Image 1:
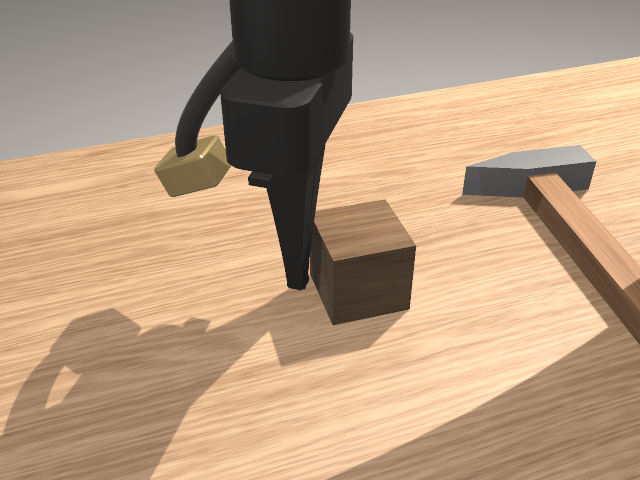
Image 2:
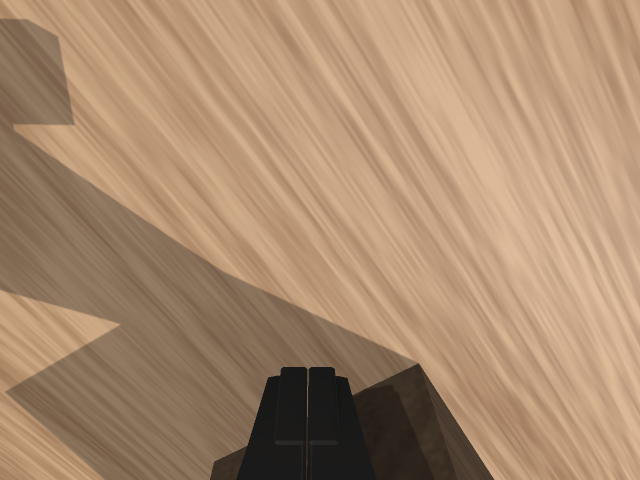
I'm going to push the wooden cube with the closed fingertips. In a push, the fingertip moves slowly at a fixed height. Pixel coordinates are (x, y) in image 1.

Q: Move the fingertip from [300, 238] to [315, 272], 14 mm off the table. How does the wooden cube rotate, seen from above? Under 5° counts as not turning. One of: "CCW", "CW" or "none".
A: CCW
